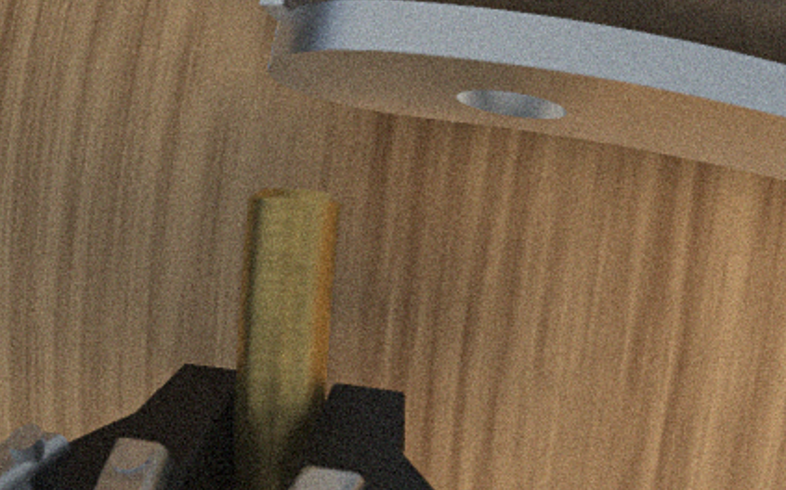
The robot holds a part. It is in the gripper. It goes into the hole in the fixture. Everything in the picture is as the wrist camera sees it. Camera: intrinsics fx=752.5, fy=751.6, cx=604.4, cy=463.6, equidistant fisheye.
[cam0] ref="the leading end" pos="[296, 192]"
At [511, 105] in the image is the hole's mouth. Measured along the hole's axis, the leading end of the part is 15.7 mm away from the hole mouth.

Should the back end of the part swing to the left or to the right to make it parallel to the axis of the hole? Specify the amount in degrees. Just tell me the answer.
left, 2 degrees
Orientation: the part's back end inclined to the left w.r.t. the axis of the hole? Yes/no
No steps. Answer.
no
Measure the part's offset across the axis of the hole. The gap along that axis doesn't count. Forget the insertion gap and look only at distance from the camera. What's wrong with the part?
Too close to the camera.
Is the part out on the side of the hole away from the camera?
No
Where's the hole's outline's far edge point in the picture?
[503, 114]
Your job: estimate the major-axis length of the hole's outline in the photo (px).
112 px
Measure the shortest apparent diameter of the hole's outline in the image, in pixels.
23 px
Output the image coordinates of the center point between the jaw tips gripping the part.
[293, 426]
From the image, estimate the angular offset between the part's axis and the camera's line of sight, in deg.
85 degrees
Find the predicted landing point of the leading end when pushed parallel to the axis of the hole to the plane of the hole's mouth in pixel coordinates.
[318, 66]
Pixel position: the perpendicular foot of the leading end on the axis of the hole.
[492, 219]
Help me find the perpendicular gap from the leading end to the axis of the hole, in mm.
26 mm
